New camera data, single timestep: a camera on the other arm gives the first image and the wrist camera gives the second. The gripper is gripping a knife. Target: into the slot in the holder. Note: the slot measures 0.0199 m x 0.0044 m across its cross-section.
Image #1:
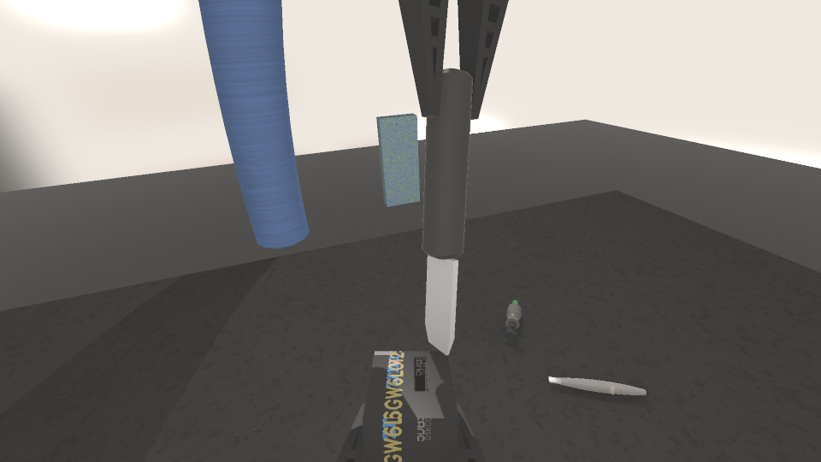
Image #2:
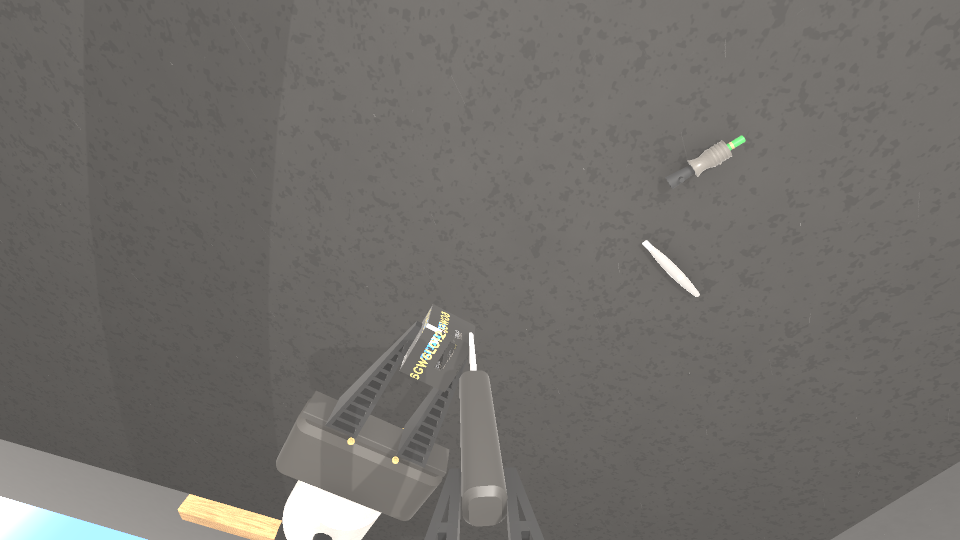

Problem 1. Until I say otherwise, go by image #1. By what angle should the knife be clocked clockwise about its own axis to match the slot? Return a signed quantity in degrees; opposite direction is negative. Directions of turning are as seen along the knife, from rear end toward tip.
31

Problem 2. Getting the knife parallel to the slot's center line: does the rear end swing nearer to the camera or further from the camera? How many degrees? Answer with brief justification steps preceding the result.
Tip at (438, 348)
50 mm back along its center line: (443, 233)
If it were straight, that would be at (440, 234)
The difference has a component of 2.0 px further from the camera
At about 0.6 px/mm, that's 2.0 / 0.6 = 3.3 mm
Its rear end leans asin(3.3 / 50) = 4° that way, so its tip points nearer to the camera
Final answer: nearer, 4°

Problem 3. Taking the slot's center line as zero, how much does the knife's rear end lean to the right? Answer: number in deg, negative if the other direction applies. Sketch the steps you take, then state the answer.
Tip at (438, 348)
50 mm back along its center line: (443, 233)
If it were straight, that would be at (440, 234)
The difference has a component of 2.7 px to the right
At about 2.53 px/mm, that's 2.7 / 2.53 = 1.1 mm
Its rear end leans asin(1.1 / 50) = 1° that way, so its tip points to the left
Final answer: 1

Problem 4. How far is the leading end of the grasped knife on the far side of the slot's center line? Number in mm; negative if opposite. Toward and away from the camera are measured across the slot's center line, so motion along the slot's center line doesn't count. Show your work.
Image #1: tip at (438, 348), slot at (420, 372)
Image #2: tip at (470, 342), slot at (445, 356)
Let g be the gap along the axis, d the offset away from image #1's camera, and s the offset to the right in image #1
s ≈ 6.9 mm
In image #1 it looks 10.0 mm out along the axis: 0.8 g + 0.6 d - 0.02 s = 10.0
In image #2 it looks -9.7 mm out along the axis: 0.54 g - 0.76 d + 0.36 s = -9.7
Solving: g = 0.4 mm, d = 16.3 mm
Final answer: 16.3

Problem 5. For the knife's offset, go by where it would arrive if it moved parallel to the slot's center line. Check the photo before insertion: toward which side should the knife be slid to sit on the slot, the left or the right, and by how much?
The left, 6.9 mm
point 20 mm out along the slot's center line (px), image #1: (421, 325)
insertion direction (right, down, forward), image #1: [0.00, 0.97, 0.24]
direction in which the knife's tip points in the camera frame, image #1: [-0.03, 0.98, 0.18]
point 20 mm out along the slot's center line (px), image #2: (442, 376)
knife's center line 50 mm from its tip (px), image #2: (475, 394)
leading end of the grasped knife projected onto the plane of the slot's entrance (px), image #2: (470, 342)
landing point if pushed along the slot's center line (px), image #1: (438, 349)

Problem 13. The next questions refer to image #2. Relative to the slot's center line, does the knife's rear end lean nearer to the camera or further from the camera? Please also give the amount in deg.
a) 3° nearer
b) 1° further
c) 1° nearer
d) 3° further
a

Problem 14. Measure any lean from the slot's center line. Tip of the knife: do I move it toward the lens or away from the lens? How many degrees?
Toward the lens, 3°
